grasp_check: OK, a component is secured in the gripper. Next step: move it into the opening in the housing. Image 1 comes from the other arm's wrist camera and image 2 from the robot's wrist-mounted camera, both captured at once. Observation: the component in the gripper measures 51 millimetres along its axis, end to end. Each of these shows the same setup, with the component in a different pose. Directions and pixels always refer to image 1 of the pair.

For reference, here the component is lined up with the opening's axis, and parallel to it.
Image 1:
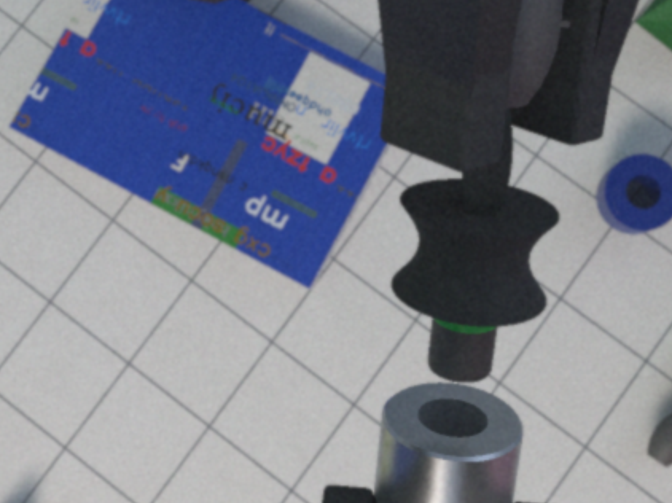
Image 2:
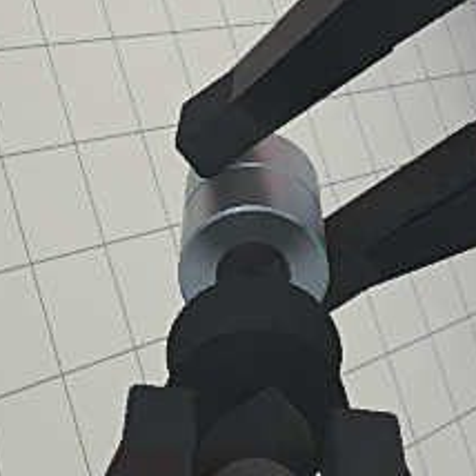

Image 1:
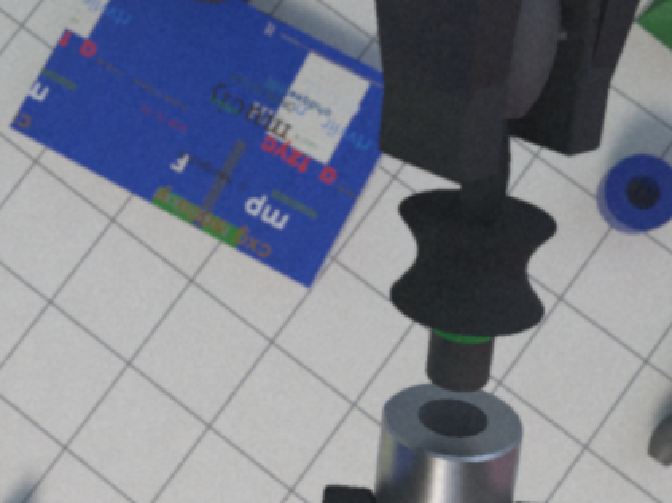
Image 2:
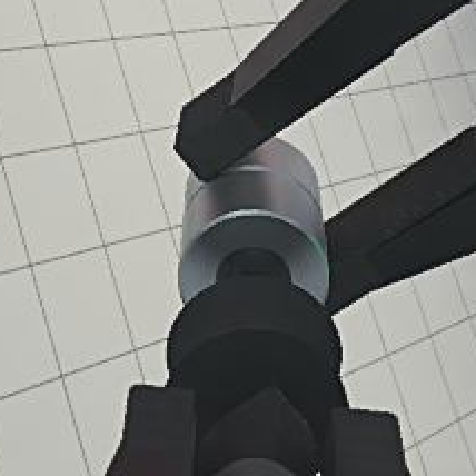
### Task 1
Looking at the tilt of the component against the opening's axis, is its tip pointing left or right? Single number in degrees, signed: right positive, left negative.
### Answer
0
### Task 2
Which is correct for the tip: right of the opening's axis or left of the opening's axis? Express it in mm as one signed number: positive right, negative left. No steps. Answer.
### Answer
-0.1
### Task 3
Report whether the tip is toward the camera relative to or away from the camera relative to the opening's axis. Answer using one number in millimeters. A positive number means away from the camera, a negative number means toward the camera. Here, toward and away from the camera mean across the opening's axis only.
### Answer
+0.1
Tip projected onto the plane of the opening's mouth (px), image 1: [452, 416]

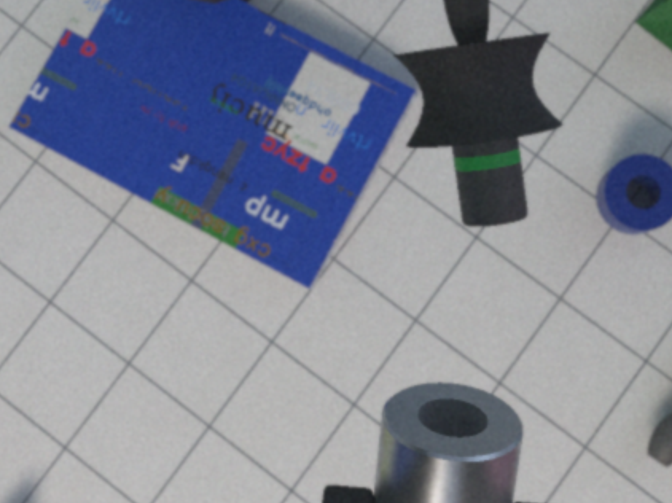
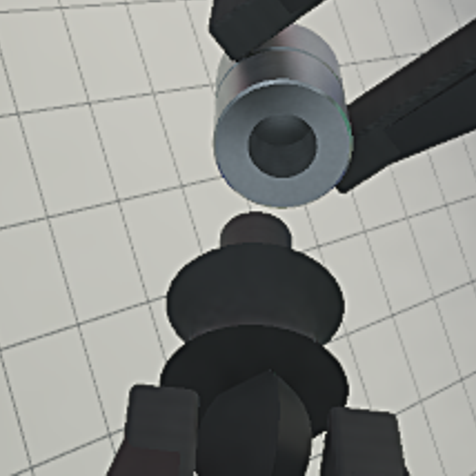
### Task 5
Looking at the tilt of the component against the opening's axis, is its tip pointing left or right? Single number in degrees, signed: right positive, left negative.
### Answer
+15
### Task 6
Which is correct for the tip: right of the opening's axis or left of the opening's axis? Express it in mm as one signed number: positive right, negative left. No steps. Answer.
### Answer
+2.1
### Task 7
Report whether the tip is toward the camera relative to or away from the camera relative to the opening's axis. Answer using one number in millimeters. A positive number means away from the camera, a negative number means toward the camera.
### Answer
+2.8
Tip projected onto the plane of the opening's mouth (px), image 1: [470, 407]

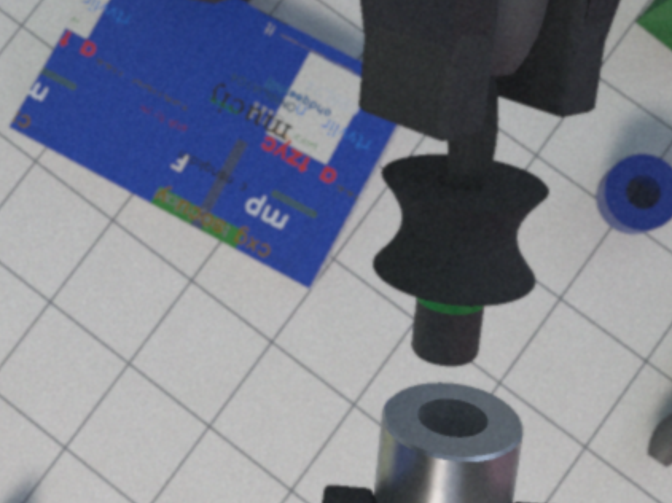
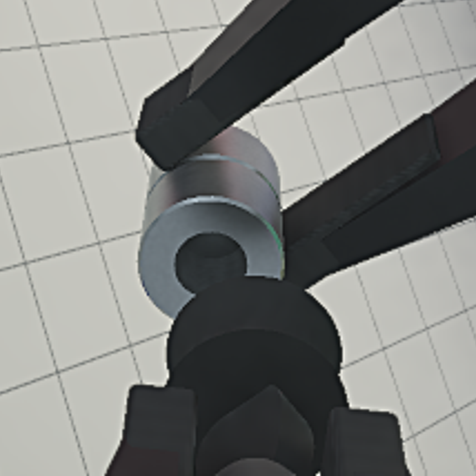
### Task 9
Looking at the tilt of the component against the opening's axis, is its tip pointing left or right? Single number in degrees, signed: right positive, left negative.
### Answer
0
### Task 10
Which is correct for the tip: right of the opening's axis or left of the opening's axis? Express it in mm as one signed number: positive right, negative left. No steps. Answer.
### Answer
-2.0
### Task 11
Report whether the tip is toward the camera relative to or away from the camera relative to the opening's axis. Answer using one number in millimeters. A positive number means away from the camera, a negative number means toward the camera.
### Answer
-4.7
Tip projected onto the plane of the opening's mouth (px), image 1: [434, 436]

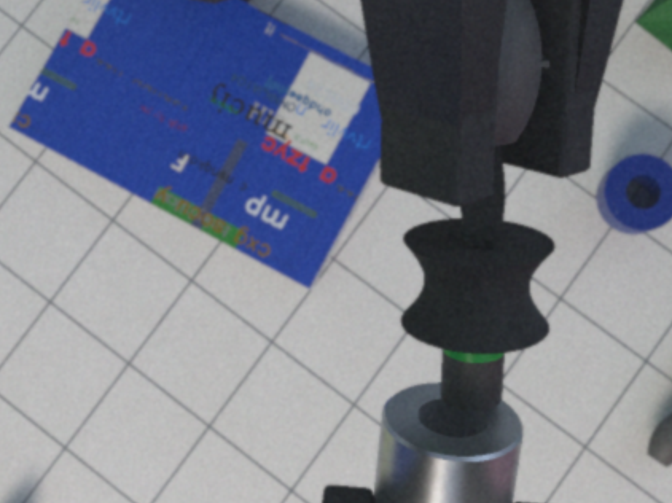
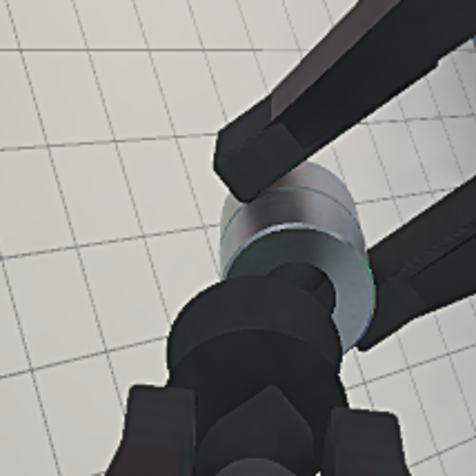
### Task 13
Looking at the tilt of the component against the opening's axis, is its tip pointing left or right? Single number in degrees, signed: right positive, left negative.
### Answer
+4
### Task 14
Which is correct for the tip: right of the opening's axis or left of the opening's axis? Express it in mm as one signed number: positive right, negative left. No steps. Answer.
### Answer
+1.9
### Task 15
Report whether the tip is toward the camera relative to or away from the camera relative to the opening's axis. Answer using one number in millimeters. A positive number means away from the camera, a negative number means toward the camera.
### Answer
+4.5
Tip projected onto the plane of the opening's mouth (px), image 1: [470, 401]
